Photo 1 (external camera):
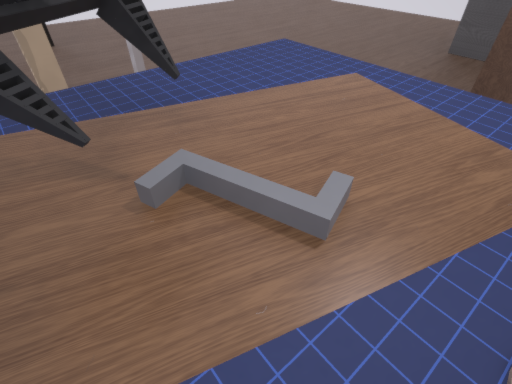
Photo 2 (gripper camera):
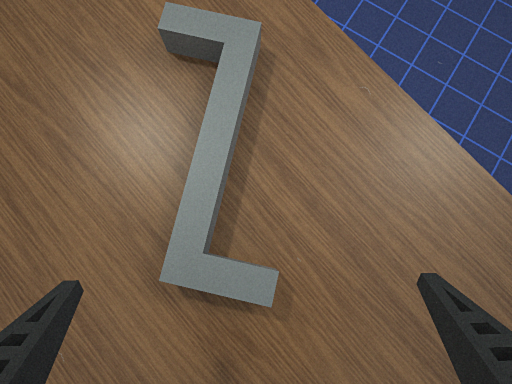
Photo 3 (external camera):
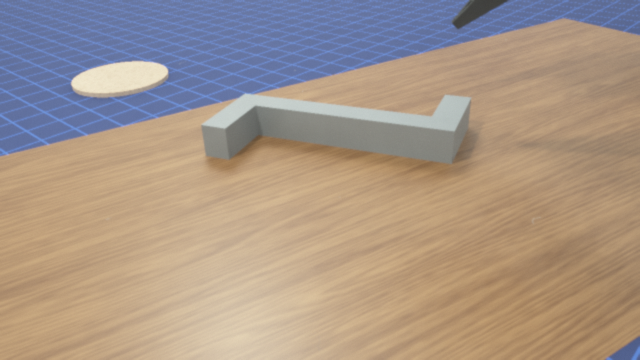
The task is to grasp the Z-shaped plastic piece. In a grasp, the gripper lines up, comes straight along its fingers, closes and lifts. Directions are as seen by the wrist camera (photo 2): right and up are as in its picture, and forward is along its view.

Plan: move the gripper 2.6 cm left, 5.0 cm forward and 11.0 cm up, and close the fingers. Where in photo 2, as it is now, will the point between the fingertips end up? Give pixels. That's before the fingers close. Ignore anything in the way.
(197, 18)

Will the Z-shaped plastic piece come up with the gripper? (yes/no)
no
